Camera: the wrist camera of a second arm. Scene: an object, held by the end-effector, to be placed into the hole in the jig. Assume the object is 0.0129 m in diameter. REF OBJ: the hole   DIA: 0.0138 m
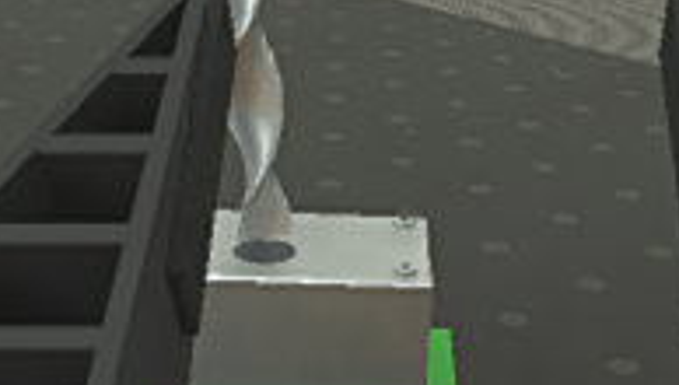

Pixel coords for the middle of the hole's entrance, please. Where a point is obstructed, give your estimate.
(264, 251)

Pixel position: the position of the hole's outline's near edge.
(264, 263)

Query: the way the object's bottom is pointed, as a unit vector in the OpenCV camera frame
[0.07, 0.99, 0.14]

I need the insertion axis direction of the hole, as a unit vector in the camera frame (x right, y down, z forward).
[-0.06, 0.98, 0.16]

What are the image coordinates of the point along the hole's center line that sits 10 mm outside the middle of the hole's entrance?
(266, 206)

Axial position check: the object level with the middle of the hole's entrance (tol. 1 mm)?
No

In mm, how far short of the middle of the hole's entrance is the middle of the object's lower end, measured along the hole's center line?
3.9 mm

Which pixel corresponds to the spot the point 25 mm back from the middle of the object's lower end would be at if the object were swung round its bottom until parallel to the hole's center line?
(270, 121)

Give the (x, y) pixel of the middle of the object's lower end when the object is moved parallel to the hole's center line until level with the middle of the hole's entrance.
(265, 251)

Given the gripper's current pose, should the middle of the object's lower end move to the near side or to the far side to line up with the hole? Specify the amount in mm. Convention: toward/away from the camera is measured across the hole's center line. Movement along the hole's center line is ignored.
0.0 mm

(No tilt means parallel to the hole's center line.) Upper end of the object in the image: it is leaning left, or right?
left
